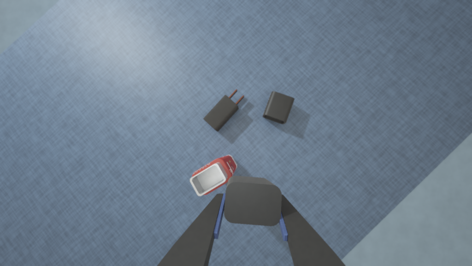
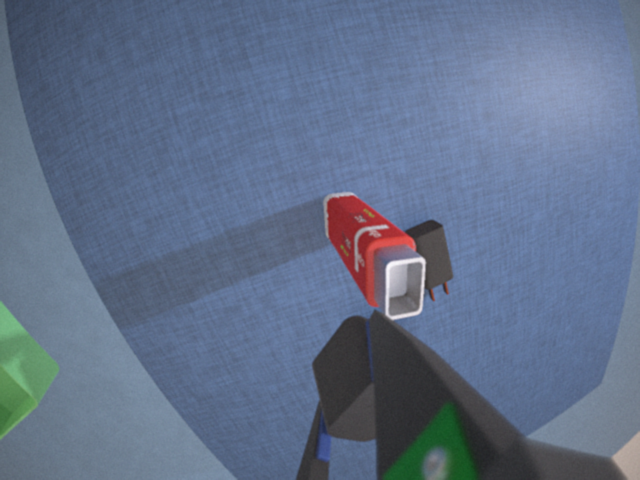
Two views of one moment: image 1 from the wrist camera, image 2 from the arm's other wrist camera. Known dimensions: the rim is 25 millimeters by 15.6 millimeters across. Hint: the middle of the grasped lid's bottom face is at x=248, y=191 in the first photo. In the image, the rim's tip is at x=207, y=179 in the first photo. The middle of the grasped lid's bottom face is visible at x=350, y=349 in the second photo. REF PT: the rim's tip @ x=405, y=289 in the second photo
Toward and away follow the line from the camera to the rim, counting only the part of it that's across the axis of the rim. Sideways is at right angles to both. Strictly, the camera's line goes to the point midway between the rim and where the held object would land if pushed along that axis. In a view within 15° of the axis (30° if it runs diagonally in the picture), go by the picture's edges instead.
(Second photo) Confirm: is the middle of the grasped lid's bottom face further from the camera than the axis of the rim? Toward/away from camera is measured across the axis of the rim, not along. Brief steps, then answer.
The second photo: leading end at x=350, y=349, rim at x=405, y=289
The first photo: leading end at x=248, y=191, rim at x=207, y=179
Let g be the gap along the axis, d the offset away from the second photo's camera, and s the offset to the right in the second photo
s ≈ -30.2 mm
In the second photo it looks 4.1 mm out along the axis: 0.6 g + 0.79 d + 0.16 s = 4.1
In the first photo it looks -17.9 mm out along the axis: 0.27 g - 0.92 d + 0.3 s = -17.9
Solving: g = 1.6 mm, d = 10.1 mm
Answer: Yes

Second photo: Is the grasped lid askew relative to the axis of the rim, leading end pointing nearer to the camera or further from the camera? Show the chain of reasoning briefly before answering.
If it were straight, the grasped lid would be seen about 40° from end-on
It's seen about 45° from end-on
Its tail end leans 45 - 40 = 5° further from the camera, so its leading end points nearer to the camera
Answer: Nearer

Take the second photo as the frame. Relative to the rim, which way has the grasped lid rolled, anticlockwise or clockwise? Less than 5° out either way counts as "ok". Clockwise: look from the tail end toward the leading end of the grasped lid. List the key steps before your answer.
Across its leading end, its midline runs from x=329, y=375 to x=373, y=320
Matched to the rim, that would run from x=350, y=376 to x=350, y=318
So it's rolled about 35° clockwise
Answer: Clockwise

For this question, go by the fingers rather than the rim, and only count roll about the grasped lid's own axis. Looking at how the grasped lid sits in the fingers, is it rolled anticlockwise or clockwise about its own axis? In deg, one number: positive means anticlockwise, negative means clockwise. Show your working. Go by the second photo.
Across its leading end, its midline runs from x=329, y=375 to x=373, y=320
Square in the fingers, that would run from x=331, y=376 to x=370, y=319
So it's rolled about 5° clockwise
Answer: -5
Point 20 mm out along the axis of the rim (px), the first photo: x=201, y=185
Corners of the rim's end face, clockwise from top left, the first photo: x=188, y=179, x=216, y=162, x=226, y=180, x=198, y=197
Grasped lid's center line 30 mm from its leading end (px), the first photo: x=252, y=202
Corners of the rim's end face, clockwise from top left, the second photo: x=386, y=262, x=425, y=256, x=421, y=313, x=385, y=320
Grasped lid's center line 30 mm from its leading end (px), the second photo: x=372, y=407
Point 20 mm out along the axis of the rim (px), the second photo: x=428, y=316
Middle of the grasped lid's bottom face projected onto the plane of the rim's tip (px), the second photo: x=349, y=347
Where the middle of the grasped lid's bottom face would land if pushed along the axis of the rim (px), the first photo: x=248, y=191

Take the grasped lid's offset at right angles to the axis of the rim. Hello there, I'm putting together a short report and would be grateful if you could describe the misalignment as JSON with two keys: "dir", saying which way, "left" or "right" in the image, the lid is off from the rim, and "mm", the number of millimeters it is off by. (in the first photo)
{"dir": "right", "mm": 30.8}

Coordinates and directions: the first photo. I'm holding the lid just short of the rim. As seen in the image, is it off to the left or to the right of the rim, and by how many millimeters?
To the right, 30.8 mm
